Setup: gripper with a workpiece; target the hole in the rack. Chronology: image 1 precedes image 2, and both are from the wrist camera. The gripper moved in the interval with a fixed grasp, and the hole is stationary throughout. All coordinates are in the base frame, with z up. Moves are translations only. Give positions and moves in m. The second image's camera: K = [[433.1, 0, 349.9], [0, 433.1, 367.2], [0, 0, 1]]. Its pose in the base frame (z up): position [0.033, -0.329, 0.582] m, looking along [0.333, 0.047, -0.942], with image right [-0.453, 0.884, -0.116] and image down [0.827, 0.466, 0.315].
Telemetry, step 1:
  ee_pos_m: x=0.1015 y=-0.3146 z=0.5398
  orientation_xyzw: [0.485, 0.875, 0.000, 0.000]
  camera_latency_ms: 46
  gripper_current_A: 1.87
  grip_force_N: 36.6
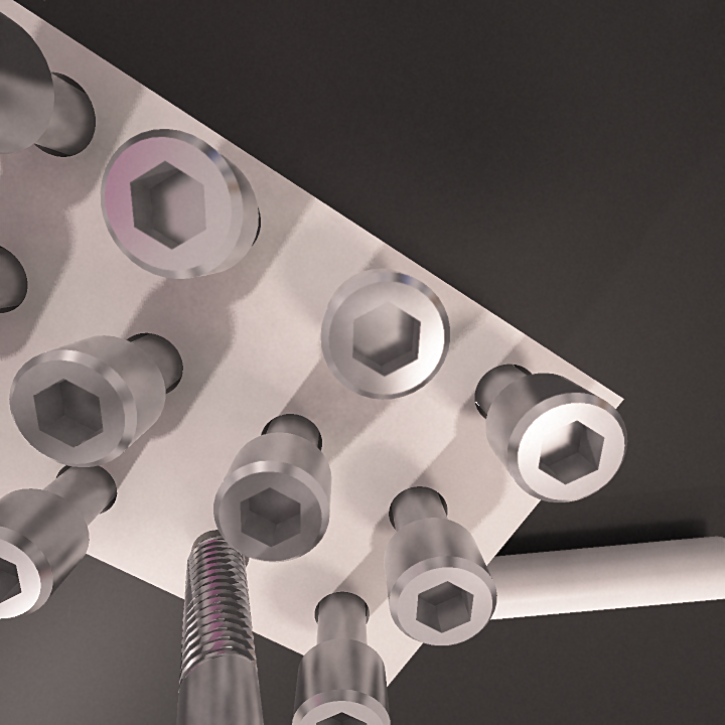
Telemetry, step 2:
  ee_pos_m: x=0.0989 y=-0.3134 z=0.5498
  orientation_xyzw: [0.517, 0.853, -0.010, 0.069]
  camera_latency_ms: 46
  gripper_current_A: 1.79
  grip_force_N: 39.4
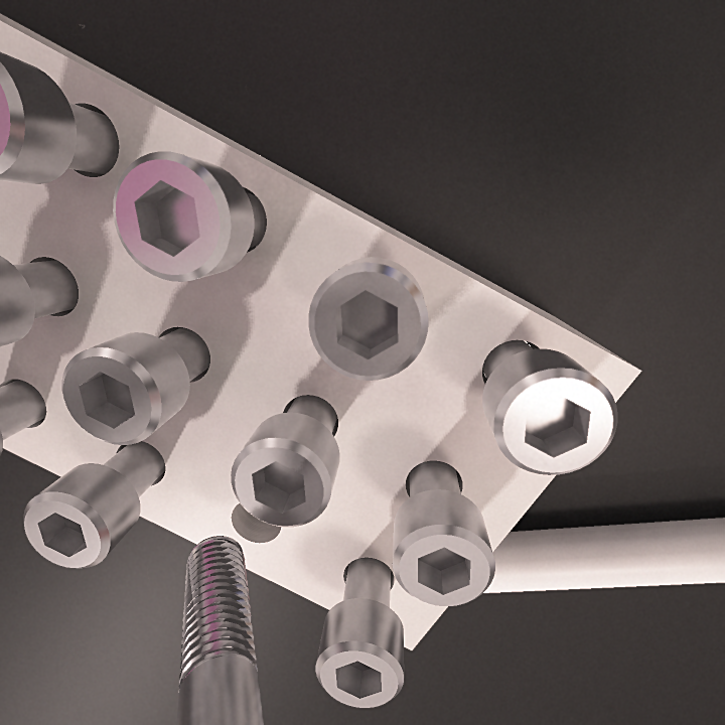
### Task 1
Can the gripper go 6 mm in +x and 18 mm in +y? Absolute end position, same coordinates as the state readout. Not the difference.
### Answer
x=0.1049 y=-0.2954 z=0.5498
